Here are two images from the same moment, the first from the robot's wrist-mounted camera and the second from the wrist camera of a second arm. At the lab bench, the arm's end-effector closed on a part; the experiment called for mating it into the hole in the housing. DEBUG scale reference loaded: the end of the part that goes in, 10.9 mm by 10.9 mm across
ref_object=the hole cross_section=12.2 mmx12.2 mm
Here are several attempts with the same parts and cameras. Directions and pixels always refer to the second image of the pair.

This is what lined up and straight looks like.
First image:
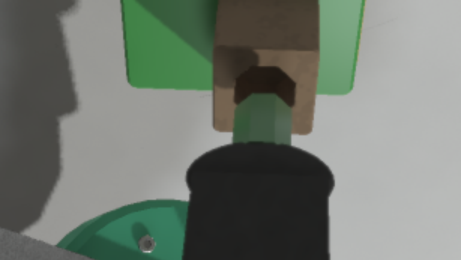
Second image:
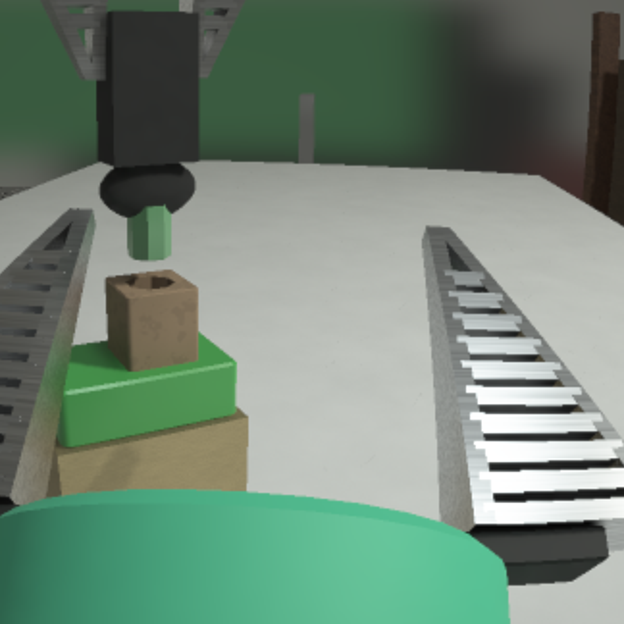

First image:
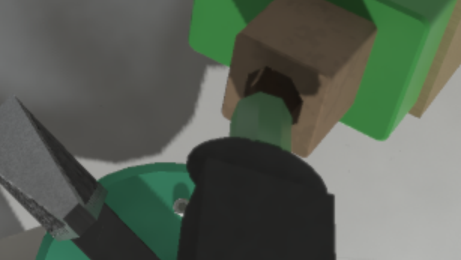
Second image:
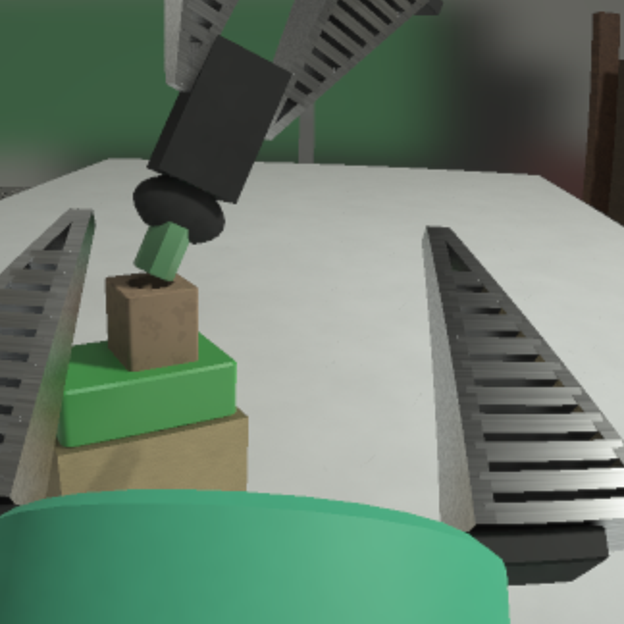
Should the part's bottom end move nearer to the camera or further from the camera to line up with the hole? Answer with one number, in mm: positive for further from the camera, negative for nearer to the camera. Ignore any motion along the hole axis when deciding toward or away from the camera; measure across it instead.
2.4
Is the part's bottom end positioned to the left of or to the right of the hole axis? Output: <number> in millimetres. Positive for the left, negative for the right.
-0.6
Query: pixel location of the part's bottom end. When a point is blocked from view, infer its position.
x=152, y=273
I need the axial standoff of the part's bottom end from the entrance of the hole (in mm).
3.2

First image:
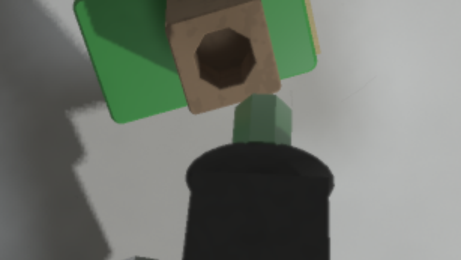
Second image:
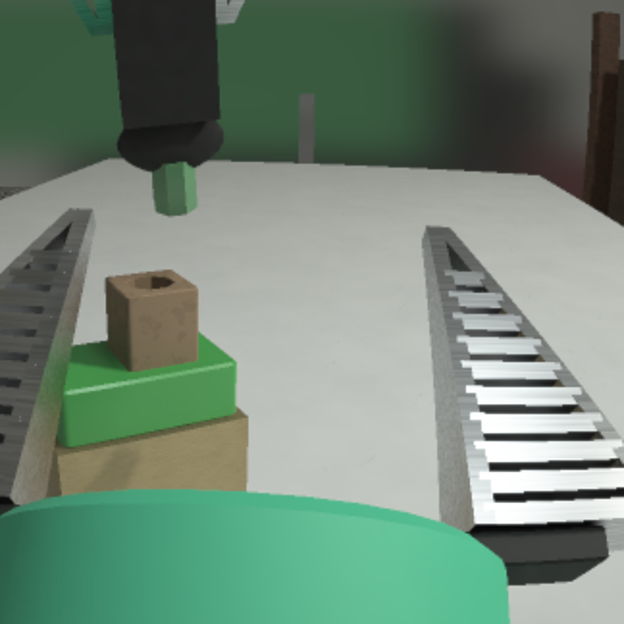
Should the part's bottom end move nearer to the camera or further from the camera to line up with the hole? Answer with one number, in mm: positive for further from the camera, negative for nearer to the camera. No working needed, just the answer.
3.5
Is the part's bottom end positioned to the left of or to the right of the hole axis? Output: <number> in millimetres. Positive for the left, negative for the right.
-7.1
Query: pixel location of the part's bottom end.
x=175, y=206
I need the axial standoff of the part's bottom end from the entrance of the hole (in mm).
21.5
